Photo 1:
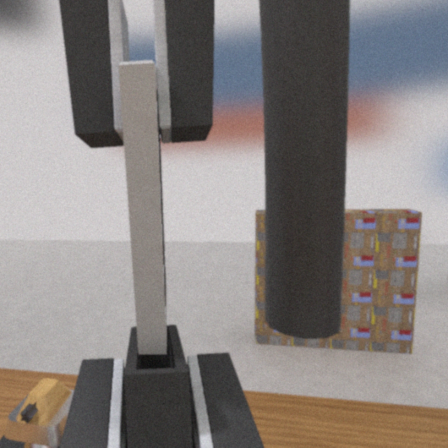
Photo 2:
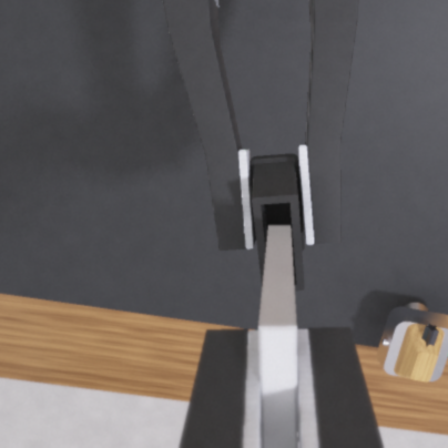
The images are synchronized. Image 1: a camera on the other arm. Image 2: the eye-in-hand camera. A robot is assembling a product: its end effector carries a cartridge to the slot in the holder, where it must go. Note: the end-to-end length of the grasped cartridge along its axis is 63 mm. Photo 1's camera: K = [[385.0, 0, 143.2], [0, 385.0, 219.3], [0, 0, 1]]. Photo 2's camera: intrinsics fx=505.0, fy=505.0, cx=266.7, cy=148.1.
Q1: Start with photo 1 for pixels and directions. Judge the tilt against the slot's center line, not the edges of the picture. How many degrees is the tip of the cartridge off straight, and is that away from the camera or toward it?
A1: 18°, away from the camera

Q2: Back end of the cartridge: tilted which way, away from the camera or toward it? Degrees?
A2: Toward the camera, 18°

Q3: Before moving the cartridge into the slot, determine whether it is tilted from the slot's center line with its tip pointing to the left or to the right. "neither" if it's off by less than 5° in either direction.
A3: neither

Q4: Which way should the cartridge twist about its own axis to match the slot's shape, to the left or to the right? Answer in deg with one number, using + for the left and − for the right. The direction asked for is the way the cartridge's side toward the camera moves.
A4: -4

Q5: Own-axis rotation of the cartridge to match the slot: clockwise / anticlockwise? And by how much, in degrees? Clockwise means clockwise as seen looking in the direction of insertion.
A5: Anticlockwise, 4°

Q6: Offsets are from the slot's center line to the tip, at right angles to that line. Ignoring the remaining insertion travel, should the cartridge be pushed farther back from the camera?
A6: No.
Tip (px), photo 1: (154, 320)
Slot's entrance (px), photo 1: (154, 345)
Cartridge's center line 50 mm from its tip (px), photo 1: (144, 127)
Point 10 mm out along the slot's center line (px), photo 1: (152, 305)
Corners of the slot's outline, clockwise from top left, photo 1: (139, 328), (168, 327), (176, 367), (135, 369)
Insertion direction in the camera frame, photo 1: [0.05, 1.00, 0.00]
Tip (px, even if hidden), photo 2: (280, 271)
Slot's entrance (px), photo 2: (279, 246)
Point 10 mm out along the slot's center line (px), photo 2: (280, 267)
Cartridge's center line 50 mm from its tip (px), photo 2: (279, 363)
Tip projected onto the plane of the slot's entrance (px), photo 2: (280, 261)
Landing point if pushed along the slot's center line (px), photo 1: (155, 337)
